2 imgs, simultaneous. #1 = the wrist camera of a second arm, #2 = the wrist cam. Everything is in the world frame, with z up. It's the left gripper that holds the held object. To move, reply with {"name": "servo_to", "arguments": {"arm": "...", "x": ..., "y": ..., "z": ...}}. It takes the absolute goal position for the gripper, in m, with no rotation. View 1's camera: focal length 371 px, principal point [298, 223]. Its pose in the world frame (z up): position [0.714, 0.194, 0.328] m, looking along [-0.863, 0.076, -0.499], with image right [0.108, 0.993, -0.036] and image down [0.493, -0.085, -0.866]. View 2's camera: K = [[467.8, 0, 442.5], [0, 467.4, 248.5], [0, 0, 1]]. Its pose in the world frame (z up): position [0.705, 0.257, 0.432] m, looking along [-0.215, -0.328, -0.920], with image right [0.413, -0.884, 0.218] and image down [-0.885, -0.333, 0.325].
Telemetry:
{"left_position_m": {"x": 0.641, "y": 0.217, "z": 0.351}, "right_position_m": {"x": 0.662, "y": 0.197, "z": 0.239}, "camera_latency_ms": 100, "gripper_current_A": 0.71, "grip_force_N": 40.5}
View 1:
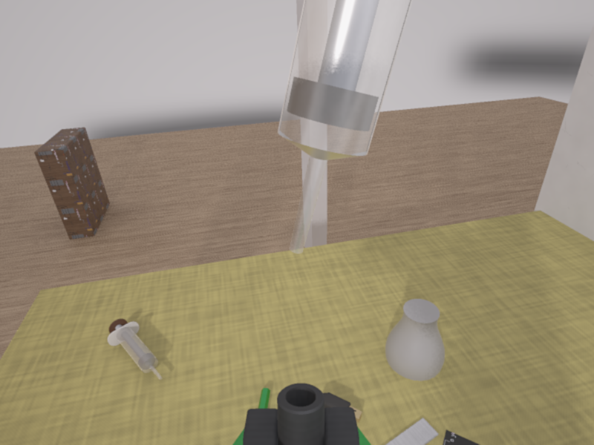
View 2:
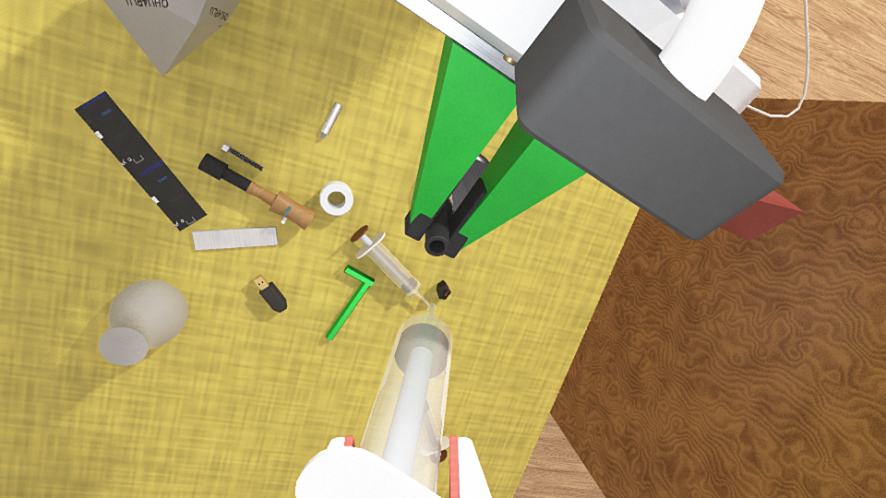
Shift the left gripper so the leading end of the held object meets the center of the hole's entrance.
{"name": "servo_to", "arguments": {"arm": "left", "x": 0.656, "y": 0.215, "z": 0.323}}
